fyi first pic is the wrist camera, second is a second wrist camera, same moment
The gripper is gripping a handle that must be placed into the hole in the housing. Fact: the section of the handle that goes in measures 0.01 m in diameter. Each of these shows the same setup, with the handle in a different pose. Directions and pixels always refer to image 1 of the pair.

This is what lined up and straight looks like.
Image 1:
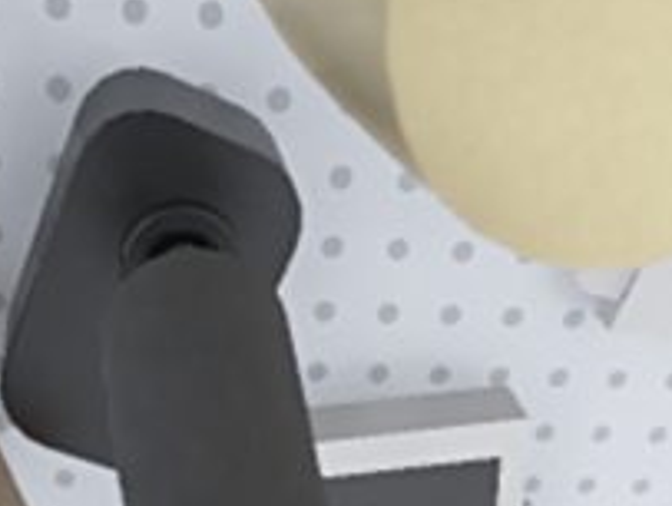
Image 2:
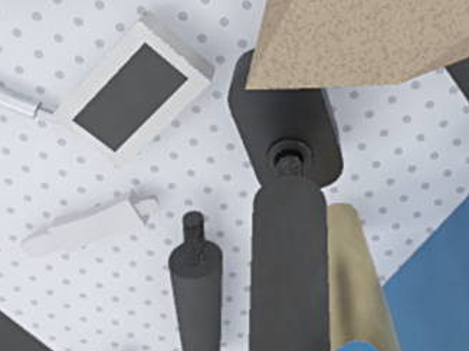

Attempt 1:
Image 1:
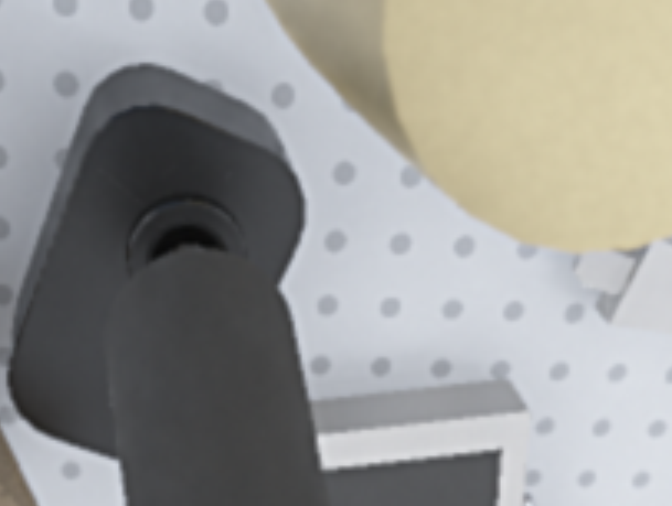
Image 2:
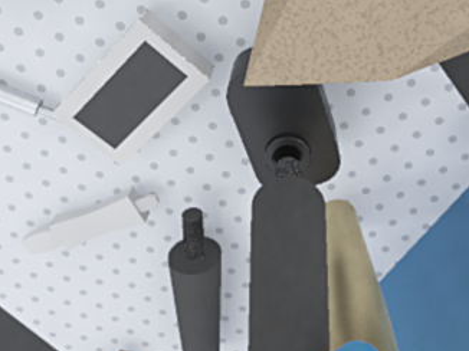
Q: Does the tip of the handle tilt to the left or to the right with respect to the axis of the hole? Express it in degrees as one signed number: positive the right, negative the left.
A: 0
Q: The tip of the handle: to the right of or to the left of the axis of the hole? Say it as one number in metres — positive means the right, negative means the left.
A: -0.0001
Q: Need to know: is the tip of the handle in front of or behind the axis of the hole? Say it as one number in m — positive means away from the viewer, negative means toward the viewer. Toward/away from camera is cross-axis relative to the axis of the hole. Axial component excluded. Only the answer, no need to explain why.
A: -0.0002
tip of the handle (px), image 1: (189,277)
